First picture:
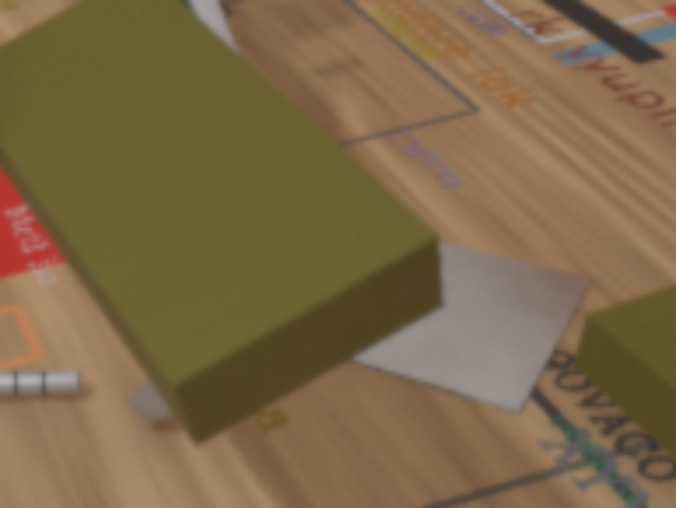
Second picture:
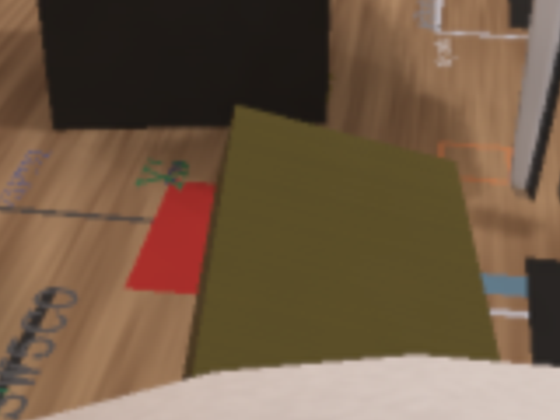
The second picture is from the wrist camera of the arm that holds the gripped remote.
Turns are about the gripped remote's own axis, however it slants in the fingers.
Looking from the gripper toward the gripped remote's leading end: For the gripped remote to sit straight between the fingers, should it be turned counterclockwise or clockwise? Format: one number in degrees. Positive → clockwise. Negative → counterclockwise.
-15.8

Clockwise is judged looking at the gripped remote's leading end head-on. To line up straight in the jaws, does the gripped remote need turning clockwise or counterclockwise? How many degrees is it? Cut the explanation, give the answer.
15.8° clockwise

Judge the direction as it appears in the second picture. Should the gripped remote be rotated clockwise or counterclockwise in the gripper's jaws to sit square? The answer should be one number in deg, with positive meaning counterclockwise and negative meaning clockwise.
15.8

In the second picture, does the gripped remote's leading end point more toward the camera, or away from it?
away
